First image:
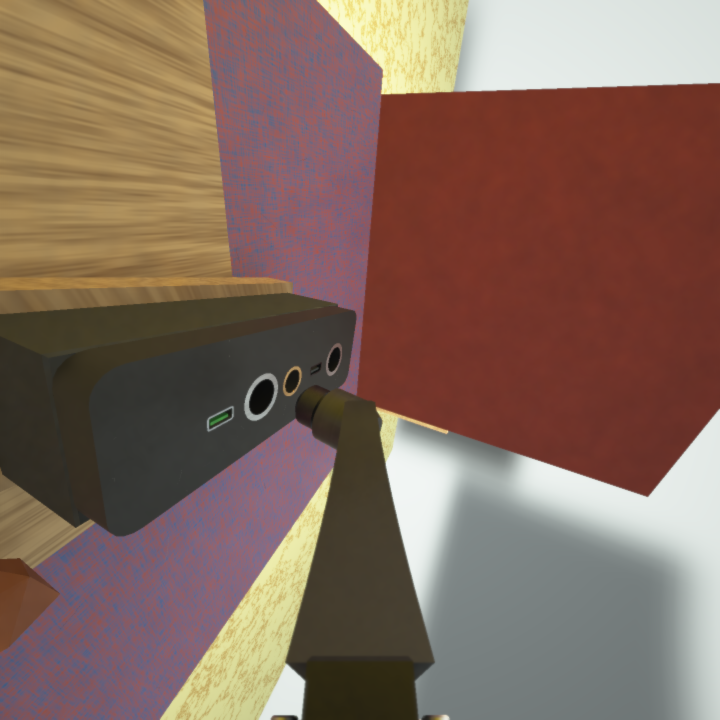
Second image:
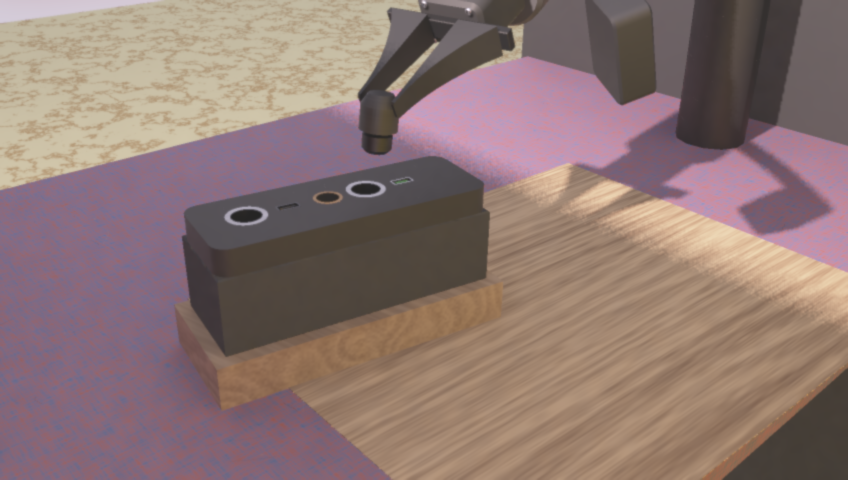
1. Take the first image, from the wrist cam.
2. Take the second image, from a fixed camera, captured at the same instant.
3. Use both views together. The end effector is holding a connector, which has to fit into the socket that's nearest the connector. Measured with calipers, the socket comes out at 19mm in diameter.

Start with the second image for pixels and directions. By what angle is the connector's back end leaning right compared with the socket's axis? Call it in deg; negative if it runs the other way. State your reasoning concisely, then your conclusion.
Tip at (376, 151)
30 mm back along its center line: (380, 103)
If it were straight, that would be at (375, 104)
The difference has a component of 5.0 px right
At about 1.69 px/mm, that's 5.0 / 1.69 = 3.0 mm
Its back end leans asin(3.0 / 30) = 6° that way, so its tip points left
So: 6
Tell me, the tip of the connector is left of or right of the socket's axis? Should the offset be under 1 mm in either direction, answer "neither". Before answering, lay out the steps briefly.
Tip at (376, 151), socket at (365, 189)
Gap along the axis ≈ 26.9 mm
Pushed straight in, it lands at (376, 192)
Its miss has a component of 10.7 px right
Scale that way ≈ 1.6 px/mm
Offset = 10.7 / 1.6 = 6.7 mm
So: right
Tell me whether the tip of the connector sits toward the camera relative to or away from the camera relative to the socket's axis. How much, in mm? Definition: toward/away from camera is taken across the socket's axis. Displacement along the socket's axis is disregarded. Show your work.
The second image: tip at (376, 151), socket at (365, 189)
The first image: tip at (304, 401), socket at (262, 396)
Let g be the gap along the axis, d the offset away from the second image's camera, and s the offset to the right in the second image
s ≈ 6.7 mm
In the second image it looks 22.4 mm out along the axis: 0.91 g + 0.41 d = 22.4
In the first image it looks -4.5 mm across the axis (down is positive): 1.0 d + 0.1 s = -4.5
Solving: g = 26.9 mm, d = -5.2 mm
So: toward, 5.2 mm
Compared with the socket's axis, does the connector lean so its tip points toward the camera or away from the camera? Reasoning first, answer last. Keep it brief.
Tip at (376, 151)
30 mm back along its center line: (380, 103)
If it were straight, that would be at (375, 104)
The difference has a component of 1.4 px away from the camera
At about 0.54 px/mm, that's 1.4 / 0.54 = 2.6 mm
Its back end leans asin(2.6 / 30) = 5° that way, so its tip points toward the camera
So: toward
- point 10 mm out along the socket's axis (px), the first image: (278, 402)
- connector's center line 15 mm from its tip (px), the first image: (331, 414)
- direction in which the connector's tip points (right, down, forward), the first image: [-0.85, -0.31, 0.43]
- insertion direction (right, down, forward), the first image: [-0.91, -0.26, 0.33]
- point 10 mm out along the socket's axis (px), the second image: (365, 174)
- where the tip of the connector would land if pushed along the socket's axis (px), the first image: (258, 385)
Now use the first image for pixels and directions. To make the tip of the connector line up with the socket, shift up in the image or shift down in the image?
down
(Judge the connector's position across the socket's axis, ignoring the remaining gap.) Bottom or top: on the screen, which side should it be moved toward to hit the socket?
bottom
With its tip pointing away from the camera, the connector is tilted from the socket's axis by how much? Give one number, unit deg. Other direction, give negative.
5
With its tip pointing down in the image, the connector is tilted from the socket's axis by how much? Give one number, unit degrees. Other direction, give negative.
-5
